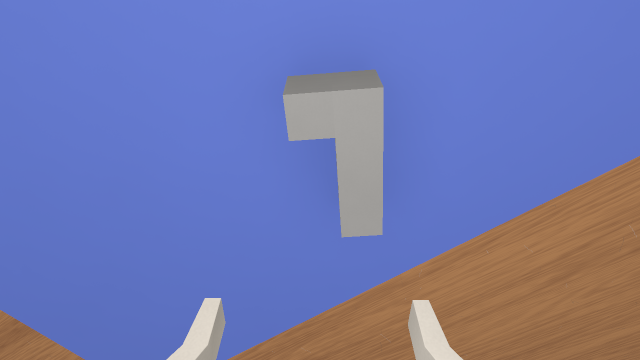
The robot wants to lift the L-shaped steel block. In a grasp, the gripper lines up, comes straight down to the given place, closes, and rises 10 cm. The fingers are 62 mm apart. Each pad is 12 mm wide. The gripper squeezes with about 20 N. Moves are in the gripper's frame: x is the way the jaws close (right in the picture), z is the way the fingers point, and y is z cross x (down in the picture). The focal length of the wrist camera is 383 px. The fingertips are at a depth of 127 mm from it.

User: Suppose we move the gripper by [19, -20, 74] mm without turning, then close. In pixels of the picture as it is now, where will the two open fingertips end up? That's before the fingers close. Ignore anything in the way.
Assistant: [292, 155] and [423, 156]

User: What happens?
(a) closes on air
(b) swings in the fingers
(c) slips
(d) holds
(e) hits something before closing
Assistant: d

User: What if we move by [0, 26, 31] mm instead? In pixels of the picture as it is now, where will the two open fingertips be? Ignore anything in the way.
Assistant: [246, 293] and [387, 294]
